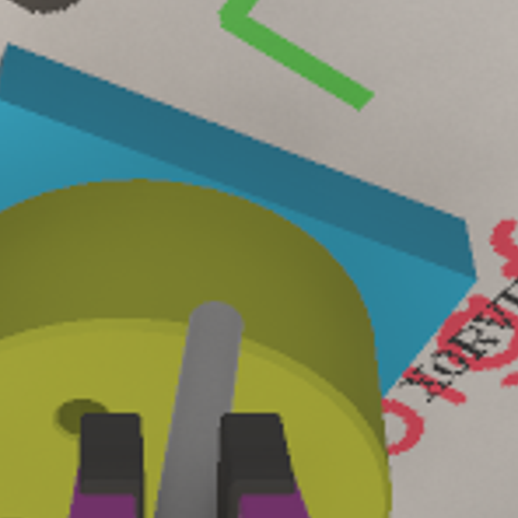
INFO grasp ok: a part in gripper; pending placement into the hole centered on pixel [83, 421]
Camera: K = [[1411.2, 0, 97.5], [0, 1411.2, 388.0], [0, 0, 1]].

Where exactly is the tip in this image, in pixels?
(216, 323)
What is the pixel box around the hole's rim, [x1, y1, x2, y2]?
[56, 402, 110, 439]
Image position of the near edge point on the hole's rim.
(83, 402)
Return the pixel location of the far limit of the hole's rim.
(83, 439)
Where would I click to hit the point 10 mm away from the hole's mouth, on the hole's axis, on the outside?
(78, 472)
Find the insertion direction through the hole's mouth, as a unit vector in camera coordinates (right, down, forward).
[0.06, -0.70, 0.71]
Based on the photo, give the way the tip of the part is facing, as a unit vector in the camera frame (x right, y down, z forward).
[0.16, -0.63, 0.76]
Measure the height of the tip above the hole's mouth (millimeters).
2.5 mm
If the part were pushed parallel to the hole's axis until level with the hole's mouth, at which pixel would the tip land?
(216, 311)
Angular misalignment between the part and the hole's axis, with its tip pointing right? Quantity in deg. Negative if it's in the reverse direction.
+5.6
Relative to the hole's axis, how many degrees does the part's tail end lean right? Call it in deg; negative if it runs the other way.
-5.6
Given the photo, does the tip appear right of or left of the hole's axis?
Right
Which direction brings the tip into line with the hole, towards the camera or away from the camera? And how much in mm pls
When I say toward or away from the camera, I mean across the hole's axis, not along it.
Away, 22.4 mm
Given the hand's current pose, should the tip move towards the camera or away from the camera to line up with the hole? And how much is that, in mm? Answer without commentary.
Away, 22.4 mm
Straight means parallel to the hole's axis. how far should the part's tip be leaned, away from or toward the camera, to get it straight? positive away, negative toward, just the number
-4.8°
